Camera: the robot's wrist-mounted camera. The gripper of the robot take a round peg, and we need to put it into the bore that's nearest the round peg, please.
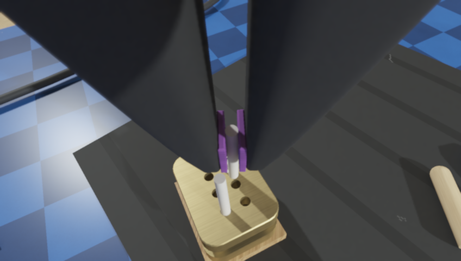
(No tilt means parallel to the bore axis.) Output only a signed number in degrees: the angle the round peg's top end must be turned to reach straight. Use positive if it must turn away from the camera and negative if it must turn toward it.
12
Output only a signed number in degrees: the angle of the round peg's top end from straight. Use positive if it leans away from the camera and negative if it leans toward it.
-12
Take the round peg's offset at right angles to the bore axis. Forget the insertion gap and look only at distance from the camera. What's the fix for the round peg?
Move it toward the camera.
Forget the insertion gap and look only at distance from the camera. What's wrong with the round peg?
Too far from the camera.
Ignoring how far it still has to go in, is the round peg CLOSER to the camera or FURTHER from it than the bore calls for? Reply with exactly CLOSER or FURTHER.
FURTHER
